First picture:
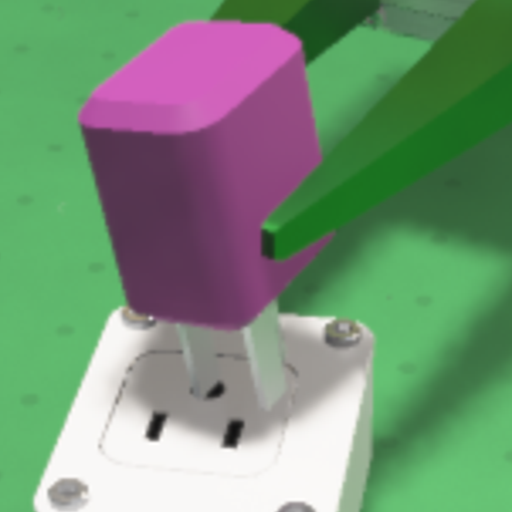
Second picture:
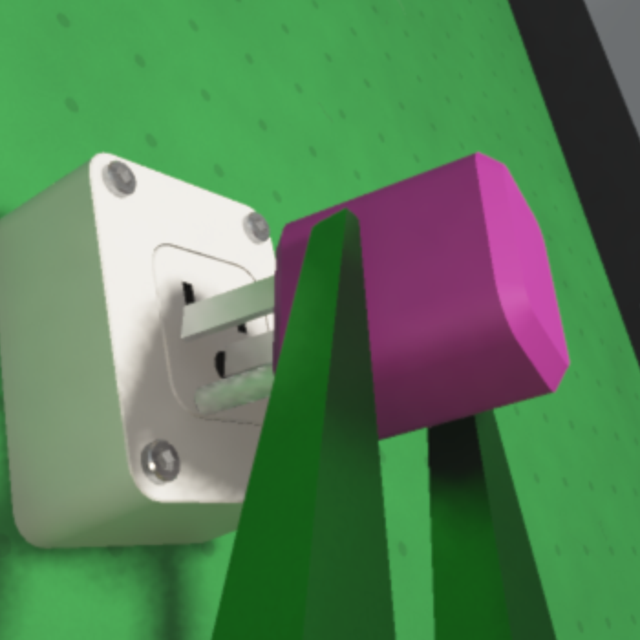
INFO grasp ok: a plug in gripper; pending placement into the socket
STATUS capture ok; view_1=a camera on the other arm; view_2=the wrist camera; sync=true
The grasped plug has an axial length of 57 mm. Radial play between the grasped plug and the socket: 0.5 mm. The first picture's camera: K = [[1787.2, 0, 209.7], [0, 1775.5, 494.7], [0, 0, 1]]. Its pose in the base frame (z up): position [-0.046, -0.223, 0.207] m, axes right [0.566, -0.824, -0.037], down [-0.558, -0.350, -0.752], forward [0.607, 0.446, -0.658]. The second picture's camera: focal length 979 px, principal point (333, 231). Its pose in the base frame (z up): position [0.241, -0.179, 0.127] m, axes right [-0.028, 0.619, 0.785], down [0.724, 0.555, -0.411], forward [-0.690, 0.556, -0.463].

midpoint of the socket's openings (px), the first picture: (200, 410)
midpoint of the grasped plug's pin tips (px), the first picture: (256, 378)
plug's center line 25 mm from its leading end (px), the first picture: (227, 247)
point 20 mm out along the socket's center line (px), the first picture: (195, 310)
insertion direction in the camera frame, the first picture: [0.04, 0.75, 0.66]
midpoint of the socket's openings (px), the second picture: (220, 335)
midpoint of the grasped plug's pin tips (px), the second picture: (203, 370)
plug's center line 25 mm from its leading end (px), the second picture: (339, 326)
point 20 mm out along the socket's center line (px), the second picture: (310, 290)
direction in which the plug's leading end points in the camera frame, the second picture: [-0.88, 0.32, 0.34]
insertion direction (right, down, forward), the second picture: [-0.79, 0.41, 0.46]
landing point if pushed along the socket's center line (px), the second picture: (196, 373)
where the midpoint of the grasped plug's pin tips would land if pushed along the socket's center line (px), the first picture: (256, 385)
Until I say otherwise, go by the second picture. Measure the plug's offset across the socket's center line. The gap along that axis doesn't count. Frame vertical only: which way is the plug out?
Toward the bottom
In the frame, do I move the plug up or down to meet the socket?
up
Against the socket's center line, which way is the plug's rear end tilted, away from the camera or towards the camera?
away
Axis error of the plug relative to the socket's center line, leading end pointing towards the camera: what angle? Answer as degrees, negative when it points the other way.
8.0
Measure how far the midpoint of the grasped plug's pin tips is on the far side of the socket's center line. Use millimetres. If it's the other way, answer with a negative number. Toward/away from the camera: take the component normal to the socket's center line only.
-10
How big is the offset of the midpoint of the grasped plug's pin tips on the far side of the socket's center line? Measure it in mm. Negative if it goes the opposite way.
-10
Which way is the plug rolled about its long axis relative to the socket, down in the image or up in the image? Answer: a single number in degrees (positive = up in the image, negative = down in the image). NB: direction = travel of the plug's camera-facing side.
19.6
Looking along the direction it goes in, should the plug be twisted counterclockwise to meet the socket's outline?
Yes.
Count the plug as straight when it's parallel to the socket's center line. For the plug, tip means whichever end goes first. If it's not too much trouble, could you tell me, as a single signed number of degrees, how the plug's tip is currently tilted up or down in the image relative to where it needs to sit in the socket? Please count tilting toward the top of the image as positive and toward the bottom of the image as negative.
+6.7°
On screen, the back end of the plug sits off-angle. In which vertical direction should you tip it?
Up
